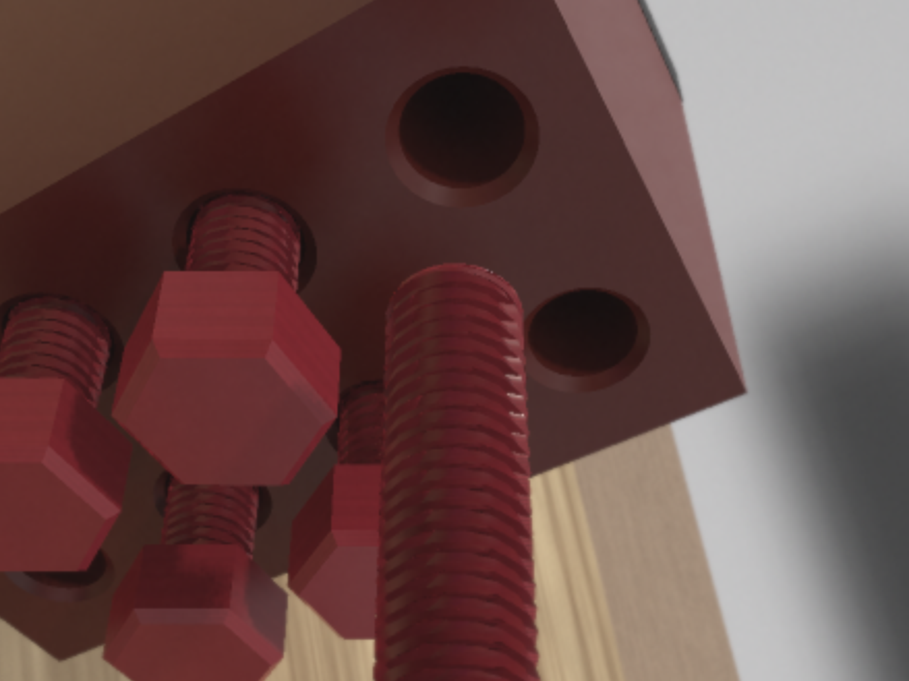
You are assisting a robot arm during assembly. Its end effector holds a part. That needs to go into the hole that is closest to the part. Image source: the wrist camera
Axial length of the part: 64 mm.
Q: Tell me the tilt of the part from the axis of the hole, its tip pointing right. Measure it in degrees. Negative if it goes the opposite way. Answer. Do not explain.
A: 1.2
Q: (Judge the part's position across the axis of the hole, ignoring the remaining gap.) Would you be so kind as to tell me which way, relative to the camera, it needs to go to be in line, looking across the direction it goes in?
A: Away from the camera
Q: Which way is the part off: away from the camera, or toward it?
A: toward
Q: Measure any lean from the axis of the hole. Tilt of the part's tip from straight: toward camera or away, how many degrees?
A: Toward, 4.0°
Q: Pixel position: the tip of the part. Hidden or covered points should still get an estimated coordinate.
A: [455, 314]
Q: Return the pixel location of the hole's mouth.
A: [462, 140]
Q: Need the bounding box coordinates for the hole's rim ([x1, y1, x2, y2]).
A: [399, 80, 525, 195]
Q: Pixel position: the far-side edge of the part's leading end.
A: [457, 363]
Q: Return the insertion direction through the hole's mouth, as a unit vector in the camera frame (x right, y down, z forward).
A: [-0.02, -0.80, 0.60]
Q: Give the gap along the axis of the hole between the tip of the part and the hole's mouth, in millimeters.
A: 29.5
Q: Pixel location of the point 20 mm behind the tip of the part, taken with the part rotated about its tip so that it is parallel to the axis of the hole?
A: [460, 483]
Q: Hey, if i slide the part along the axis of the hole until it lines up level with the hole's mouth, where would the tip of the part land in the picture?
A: [449, 122]
